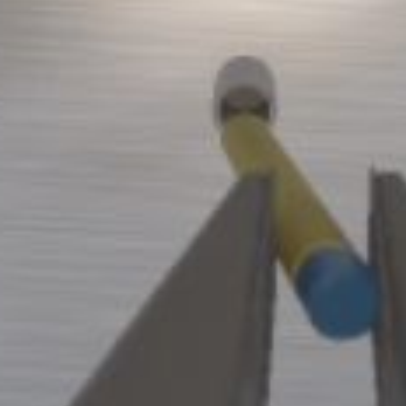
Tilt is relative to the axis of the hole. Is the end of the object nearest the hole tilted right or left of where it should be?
left

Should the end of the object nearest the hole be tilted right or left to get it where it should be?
right

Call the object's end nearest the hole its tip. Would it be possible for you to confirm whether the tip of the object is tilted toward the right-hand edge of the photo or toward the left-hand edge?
It is tilted toward the left-hand edge.

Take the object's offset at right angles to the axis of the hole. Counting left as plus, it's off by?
2.5 mm
